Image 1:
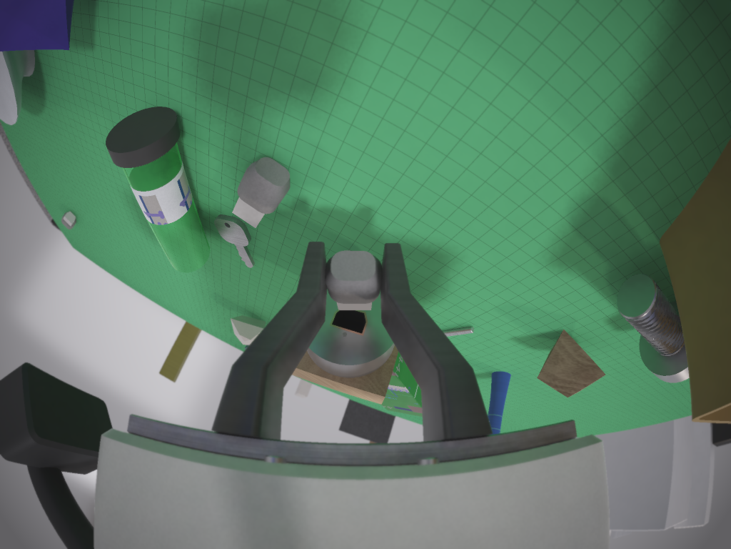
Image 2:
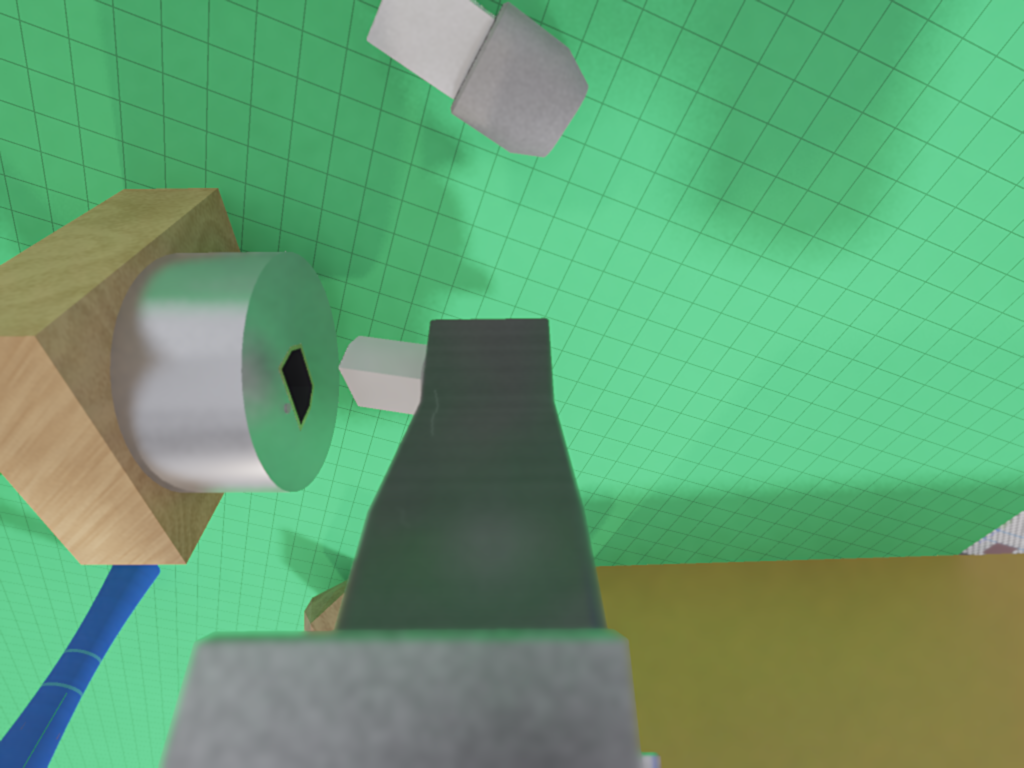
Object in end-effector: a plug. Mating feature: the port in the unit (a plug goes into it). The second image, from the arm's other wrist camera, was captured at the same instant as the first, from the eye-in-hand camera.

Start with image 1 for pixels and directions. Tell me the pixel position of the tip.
(354, 299)

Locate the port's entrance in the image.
(350, 319)

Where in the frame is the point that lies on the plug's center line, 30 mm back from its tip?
(353, 272)

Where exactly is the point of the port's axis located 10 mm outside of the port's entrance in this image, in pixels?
(350, 309)

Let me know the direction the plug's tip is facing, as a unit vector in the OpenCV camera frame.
[-0.01, 0.38, 0.92]

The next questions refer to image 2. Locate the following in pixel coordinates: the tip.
(356, 368)

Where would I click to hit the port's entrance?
(299, 382)

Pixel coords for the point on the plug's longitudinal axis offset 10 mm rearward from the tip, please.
(401, 375)

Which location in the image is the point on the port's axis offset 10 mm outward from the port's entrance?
(348, 382)

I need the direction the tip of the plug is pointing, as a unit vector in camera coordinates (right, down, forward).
[-0.98, -0.14, 0.14]

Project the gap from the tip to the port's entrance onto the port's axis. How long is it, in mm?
10 mm

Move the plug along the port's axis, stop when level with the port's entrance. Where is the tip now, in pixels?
(307, 368)

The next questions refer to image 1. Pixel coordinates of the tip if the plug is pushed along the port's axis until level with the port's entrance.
(354, 310)

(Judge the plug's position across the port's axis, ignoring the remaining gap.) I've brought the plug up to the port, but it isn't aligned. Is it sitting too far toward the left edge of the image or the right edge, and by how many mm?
The right edge, 2 mm

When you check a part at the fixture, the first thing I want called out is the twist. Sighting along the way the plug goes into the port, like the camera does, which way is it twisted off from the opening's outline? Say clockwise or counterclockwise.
counterclockwise

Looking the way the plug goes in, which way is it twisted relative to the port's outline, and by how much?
Counterclockwise, 17°

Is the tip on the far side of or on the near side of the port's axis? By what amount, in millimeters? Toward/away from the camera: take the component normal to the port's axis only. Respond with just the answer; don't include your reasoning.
far side, 5 mm

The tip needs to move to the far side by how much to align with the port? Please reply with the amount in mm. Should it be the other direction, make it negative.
-5

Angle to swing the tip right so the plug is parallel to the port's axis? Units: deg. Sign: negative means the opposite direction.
-1

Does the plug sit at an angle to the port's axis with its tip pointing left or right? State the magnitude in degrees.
right, 1°

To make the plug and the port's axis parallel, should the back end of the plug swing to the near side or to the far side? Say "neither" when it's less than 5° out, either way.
far side

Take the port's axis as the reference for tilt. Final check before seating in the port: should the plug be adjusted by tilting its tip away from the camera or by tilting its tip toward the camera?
It should be adjusted by tilting its tip 11° toward the camera.

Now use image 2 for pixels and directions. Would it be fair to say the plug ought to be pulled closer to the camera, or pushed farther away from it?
pulled

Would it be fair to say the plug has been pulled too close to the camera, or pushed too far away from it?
pushed
